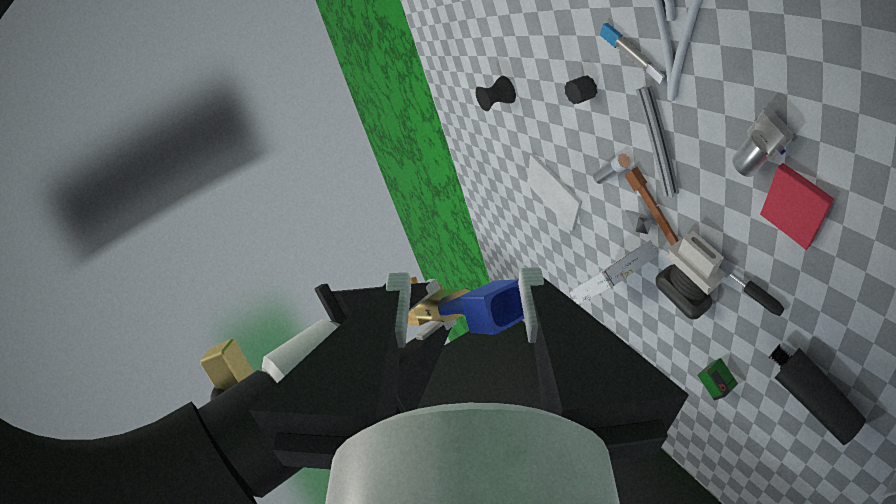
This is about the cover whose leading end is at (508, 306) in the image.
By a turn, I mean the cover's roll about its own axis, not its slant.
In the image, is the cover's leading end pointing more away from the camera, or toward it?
toward
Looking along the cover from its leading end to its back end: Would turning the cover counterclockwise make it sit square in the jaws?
yes
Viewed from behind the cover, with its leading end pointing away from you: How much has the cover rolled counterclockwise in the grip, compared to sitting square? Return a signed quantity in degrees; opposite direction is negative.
11
